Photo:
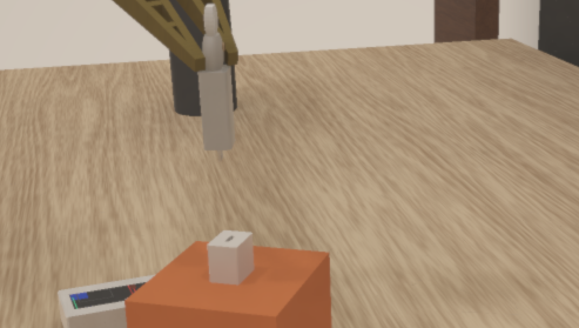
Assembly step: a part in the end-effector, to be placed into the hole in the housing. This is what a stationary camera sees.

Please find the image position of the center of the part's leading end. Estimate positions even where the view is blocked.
[220, 160]

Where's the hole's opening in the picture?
[230, 238]

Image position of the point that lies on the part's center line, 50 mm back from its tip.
[211, 23]

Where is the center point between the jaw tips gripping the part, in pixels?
[216, 61]

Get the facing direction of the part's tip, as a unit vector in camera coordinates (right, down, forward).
[0.02, 0.93, 0.36]

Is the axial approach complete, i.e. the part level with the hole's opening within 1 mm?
No

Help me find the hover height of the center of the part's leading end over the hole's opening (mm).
31.9 mm

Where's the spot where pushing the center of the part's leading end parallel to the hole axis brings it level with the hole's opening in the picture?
[226, 241]

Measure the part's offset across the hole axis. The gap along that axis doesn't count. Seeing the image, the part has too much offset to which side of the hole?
The left

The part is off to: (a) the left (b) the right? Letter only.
a

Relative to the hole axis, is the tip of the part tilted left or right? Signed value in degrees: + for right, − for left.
0

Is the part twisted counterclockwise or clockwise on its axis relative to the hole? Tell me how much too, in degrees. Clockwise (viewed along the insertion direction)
Can't tell exactly from this view: probably between 1° clockwise and 34° counterclockwise. I'd look again from closer, or from another side.
